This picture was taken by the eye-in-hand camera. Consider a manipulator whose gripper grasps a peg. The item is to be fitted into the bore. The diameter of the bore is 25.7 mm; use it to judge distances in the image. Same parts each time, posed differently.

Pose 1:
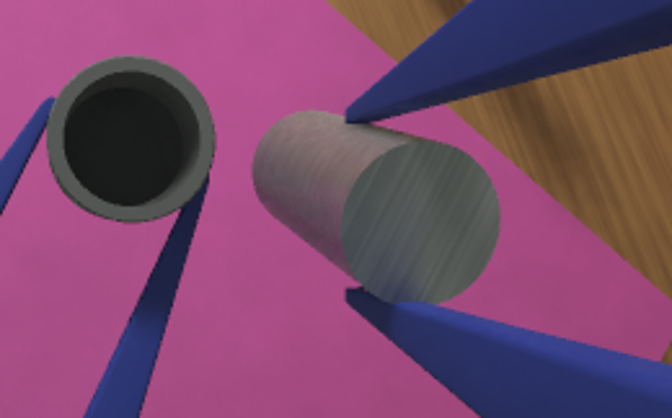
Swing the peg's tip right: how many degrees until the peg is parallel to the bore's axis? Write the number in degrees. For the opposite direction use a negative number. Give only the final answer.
+0.5
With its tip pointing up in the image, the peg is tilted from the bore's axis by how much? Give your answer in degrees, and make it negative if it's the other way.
+9.3
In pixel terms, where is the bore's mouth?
(132, 139)
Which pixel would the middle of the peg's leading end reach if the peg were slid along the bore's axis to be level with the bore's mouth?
(307, 170)
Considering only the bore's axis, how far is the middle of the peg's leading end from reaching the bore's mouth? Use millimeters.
Can't tell exactly from nearly end-on: about 0 to 10 mm. A side view would settle it.

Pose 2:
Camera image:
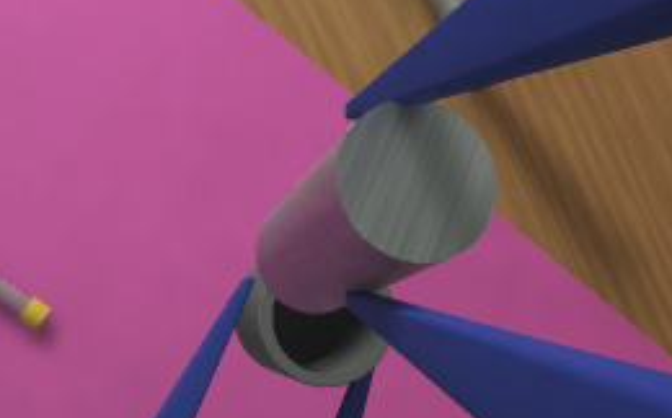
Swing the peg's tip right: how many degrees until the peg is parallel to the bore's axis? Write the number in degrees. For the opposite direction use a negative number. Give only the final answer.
-0.5
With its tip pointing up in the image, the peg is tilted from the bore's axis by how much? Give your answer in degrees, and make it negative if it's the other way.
-8.1
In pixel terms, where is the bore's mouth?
(328, 316)
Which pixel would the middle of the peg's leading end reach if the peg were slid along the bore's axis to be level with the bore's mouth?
(282, 257)
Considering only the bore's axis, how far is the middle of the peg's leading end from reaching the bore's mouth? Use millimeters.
27.4 mm

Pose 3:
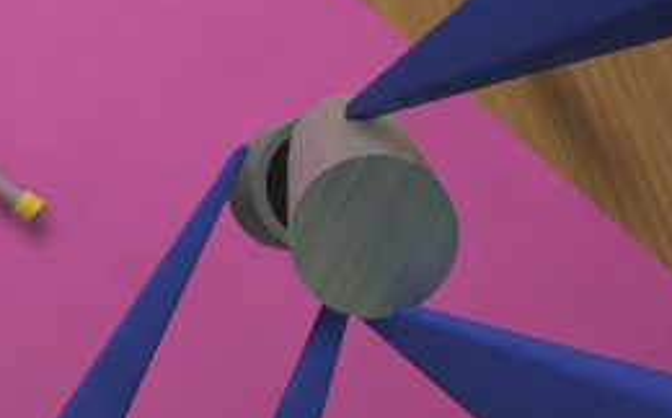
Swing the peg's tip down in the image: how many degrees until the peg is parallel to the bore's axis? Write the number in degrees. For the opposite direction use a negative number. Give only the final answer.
+12.2
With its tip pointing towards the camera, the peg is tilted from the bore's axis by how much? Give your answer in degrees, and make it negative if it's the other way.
-14.9
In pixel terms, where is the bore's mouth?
(323, 184)
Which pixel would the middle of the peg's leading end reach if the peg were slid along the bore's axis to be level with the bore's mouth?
(316, 159)
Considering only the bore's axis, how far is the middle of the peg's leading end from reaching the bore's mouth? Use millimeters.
24.0 mm

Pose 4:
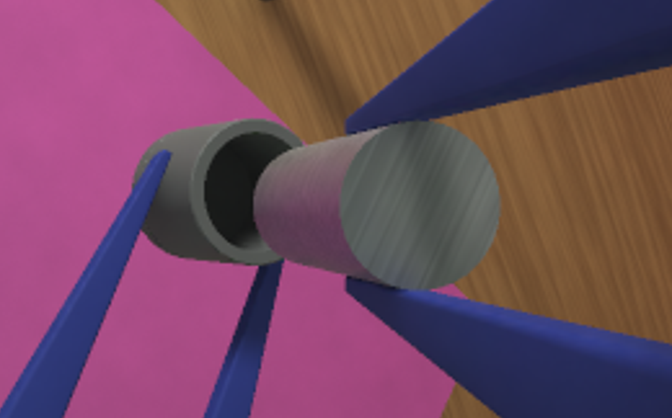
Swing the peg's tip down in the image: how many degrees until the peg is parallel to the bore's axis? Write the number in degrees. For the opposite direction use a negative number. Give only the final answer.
-0.2
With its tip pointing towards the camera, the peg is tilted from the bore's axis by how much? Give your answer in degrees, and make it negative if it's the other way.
-17.1
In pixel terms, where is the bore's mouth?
(258, 192)
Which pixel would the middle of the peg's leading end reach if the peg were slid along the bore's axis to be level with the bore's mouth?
(258, 206)
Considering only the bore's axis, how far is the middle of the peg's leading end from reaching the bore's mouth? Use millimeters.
21.6 mm
